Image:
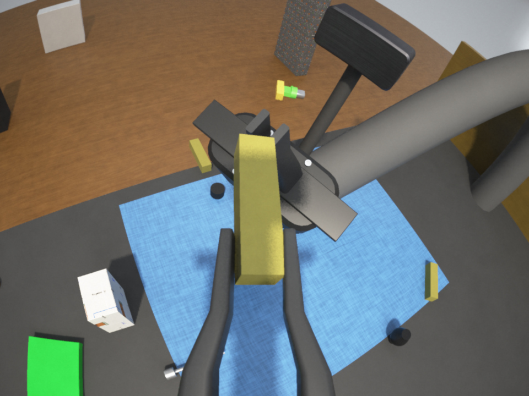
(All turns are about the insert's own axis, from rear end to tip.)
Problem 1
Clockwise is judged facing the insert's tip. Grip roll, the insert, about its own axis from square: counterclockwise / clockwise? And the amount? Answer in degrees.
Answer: 14° counterclockwise

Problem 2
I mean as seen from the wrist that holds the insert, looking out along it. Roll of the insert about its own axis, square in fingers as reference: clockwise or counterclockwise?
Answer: clockwise

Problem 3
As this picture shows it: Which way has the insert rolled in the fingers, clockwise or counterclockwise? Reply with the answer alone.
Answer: clockwise

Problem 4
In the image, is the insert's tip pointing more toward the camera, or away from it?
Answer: away

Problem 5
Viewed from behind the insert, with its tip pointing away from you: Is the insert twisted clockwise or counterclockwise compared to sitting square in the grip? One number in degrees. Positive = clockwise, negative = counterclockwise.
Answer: +14
